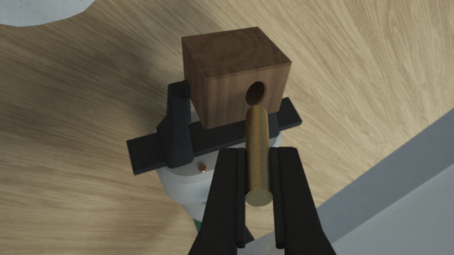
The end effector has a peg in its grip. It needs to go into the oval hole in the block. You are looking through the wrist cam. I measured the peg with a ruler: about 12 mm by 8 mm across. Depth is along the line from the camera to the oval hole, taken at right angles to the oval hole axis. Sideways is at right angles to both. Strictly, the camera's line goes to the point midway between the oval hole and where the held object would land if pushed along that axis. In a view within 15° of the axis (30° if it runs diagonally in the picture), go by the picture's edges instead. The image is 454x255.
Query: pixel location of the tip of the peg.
(256, 116)
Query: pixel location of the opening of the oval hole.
(255, 94)
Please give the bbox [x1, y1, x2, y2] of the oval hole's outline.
[246, 82, 265, 106]
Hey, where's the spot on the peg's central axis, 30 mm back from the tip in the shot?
(258, 192)
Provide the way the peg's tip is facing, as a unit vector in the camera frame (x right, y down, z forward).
[0.05, -0.77, 0.63]
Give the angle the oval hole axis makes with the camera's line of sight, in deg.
49 deg
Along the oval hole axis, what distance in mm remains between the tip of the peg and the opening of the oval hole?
11 mm
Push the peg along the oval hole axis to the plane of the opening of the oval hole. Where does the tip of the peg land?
(243, 97)
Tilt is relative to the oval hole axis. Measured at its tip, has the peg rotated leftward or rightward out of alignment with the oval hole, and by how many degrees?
Rightward, 23°
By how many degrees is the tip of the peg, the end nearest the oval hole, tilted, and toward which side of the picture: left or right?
23° to the right
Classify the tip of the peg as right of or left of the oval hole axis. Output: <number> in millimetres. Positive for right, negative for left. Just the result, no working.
-4
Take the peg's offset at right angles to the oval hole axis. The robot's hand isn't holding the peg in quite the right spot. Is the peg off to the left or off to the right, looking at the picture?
It's off to the left.
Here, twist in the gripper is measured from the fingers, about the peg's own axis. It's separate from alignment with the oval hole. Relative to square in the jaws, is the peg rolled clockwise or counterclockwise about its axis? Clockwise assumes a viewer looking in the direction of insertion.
Clockwise
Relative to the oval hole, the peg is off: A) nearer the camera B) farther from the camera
A
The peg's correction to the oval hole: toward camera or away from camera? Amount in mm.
Away from camera, 3 mm.
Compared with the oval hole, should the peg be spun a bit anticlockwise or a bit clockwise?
clockwise
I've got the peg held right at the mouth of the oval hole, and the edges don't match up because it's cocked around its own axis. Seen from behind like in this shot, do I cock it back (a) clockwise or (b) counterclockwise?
a
